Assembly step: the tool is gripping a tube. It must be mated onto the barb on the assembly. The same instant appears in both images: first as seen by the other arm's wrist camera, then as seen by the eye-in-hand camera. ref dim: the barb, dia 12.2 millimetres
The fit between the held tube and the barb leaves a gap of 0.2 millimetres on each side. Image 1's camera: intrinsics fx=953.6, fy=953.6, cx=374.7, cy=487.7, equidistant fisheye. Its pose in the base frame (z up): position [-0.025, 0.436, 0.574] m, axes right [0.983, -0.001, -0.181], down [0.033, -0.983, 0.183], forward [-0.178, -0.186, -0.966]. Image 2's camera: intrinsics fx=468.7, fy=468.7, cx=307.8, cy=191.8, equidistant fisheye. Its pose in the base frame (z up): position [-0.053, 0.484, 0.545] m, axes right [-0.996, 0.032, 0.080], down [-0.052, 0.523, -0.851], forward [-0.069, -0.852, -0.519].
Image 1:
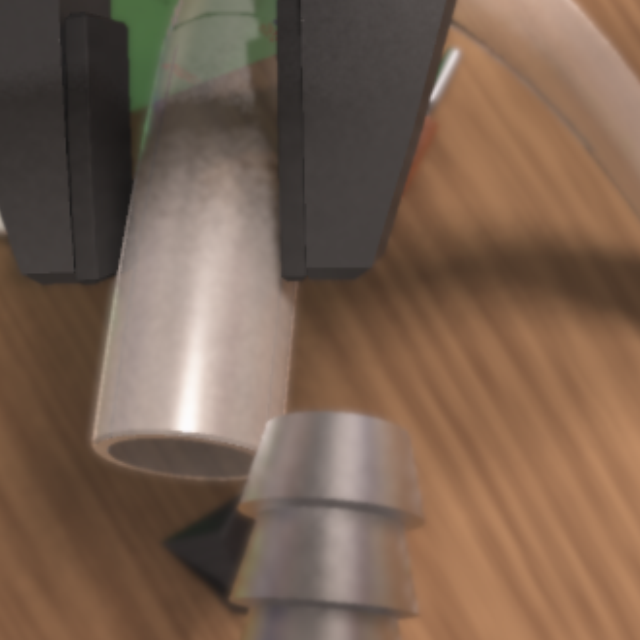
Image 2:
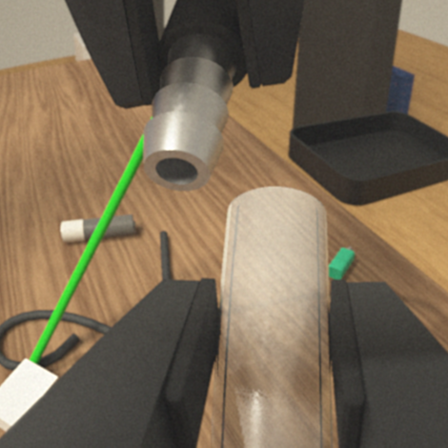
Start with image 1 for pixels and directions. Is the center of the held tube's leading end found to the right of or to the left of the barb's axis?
left
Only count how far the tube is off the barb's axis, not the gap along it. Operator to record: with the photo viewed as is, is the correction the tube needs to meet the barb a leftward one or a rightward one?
Rightward
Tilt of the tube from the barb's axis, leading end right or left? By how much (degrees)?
right, 1°
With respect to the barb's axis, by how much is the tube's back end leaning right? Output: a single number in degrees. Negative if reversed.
-1
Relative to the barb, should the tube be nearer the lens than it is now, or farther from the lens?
Nearer
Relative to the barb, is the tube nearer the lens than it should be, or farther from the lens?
Farther
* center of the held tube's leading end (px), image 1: [185, 459]
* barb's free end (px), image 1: [338, 432]
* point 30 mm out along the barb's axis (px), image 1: [371, 65]
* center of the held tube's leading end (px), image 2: [277, 214]
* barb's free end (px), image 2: [176, 171]
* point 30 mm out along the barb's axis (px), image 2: [141, 388]
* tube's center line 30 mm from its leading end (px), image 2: [272, 412]
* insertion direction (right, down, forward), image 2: [0.00, -0.82, 0.58]
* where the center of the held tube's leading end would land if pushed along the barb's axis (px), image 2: [277, 213]
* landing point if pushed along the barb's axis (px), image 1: [185, 462]
